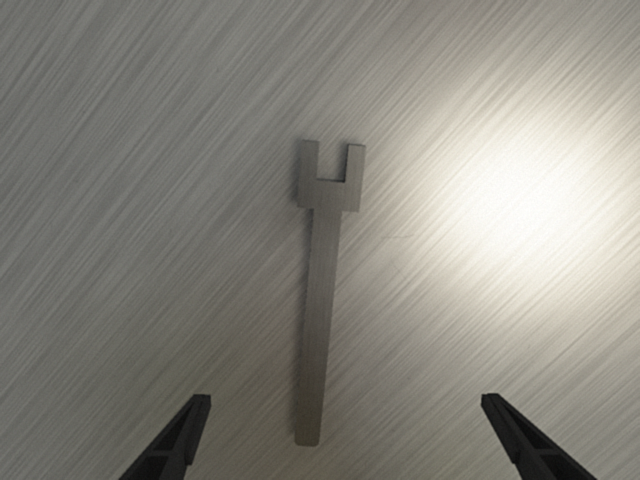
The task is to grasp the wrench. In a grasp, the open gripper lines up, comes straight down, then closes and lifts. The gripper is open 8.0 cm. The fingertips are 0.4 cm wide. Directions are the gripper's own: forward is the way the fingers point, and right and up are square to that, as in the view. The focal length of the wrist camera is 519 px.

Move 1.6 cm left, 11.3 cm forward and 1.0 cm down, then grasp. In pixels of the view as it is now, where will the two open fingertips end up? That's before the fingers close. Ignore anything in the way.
[221, 292] and [378, 292]

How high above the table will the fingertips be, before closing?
0.4 cm

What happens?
It's held firmly, and lifts cleanly.
